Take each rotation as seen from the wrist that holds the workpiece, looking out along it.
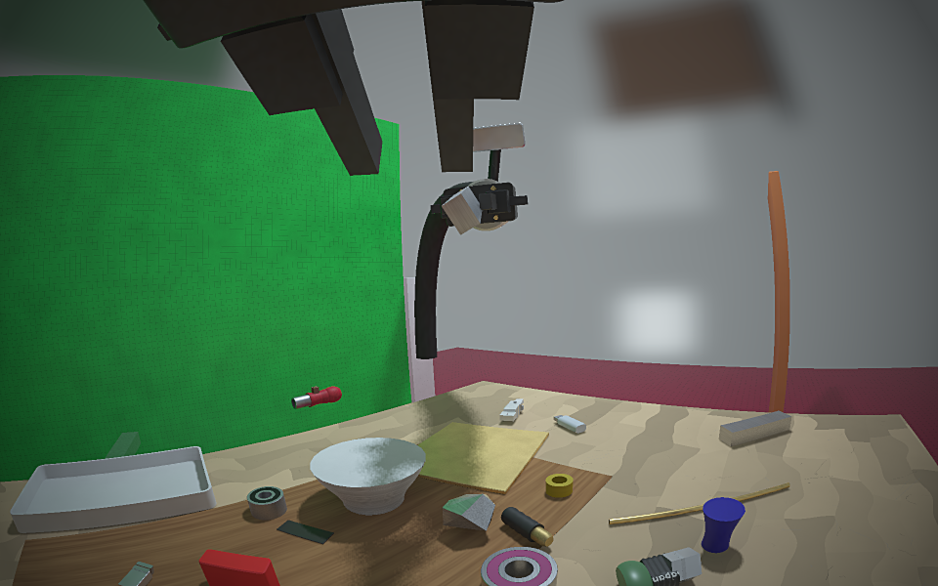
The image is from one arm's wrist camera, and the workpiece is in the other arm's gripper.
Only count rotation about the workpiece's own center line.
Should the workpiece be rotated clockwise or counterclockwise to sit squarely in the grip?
Counterclockwise
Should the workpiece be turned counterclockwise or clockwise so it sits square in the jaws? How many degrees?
26° counterclockwise
